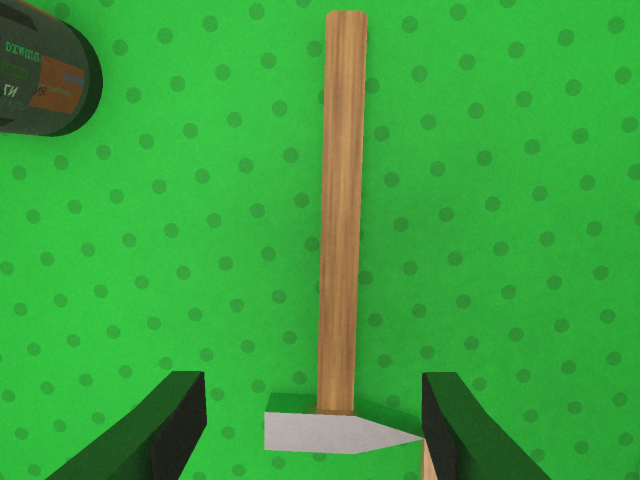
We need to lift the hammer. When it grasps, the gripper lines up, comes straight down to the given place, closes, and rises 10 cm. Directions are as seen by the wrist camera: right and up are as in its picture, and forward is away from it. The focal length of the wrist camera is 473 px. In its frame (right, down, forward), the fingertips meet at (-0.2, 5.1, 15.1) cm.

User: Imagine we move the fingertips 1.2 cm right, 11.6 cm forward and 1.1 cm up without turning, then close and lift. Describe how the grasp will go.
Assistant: The fingers miss it, and close on air.

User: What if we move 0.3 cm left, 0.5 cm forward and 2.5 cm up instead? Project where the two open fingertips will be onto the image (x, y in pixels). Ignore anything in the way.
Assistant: (199, 317) and (407, 317)

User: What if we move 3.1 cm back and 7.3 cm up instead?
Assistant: (176, 154) and (448, 149)

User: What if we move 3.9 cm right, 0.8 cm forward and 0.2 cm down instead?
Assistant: (327, 394) and (535, 396)

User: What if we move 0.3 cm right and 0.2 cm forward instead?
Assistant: (217, 395) and (429, 396)

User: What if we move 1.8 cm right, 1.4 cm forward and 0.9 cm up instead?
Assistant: (267, 358) and (466, 358)

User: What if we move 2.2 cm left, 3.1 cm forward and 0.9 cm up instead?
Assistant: (169, 346) and (347, 346)
